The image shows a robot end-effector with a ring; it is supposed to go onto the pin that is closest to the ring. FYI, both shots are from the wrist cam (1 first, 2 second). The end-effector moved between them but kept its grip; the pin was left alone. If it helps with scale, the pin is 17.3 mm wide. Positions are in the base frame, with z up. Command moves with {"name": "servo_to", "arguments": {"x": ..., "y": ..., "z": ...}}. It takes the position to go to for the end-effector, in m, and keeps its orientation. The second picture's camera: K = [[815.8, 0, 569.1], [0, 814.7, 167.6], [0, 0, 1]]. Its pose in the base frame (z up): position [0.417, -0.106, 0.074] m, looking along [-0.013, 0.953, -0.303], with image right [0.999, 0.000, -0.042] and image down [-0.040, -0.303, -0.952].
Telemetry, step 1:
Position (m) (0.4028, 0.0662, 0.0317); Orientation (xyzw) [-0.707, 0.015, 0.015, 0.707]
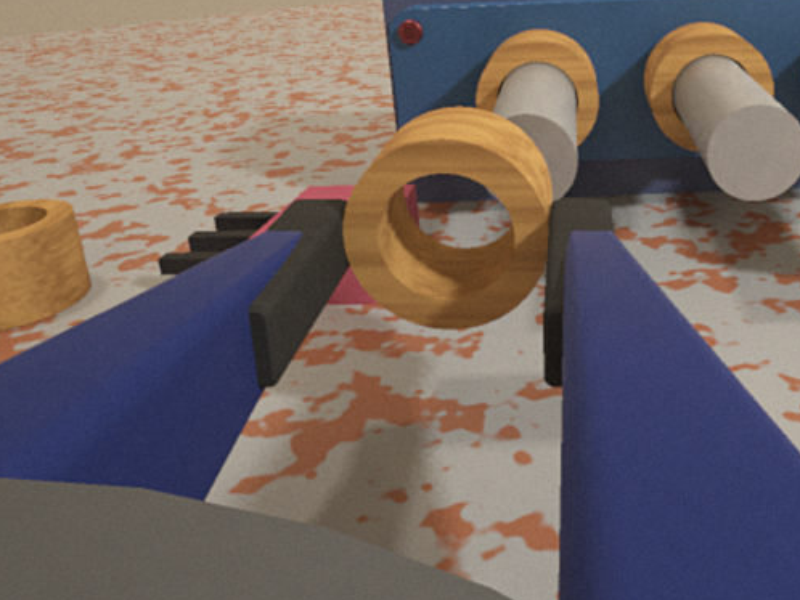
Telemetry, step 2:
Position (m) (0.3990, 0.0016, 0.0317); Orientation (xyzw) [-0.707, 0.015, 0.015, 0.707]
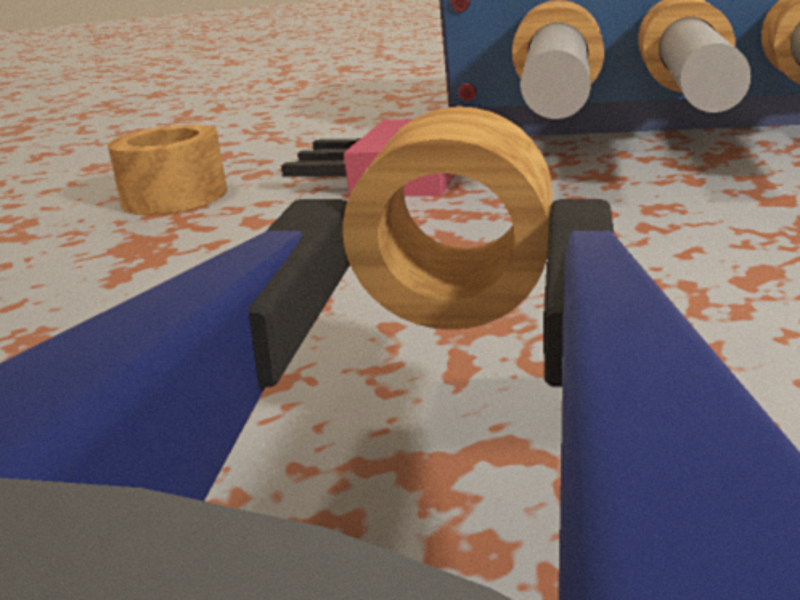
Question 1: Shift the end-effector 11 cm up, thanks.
{"name": "servo_to", "arguments": {"x": 0.3990, "y": 0.0016, "z": 0.1417}}
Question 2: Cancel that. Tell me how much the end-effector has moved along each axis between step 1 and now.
(-0.0038, -0.0646, 0.0000)
